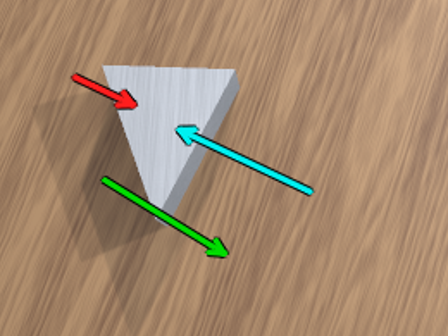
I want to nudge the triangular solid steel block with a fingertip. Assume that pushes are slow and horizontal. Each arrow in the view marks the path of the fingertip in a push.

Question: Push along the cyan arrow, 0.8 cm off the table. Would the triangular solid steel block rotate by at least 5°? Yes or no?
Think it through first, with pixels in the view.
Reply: The push goes from [310, 191] to [179, 129].
In the view, it goes mostly left.
The center of mass is at [169, 124].
The push's line passes through the center of mass.
Pushing left, through the center of mass, slides it with almost no turn.
Answer: No
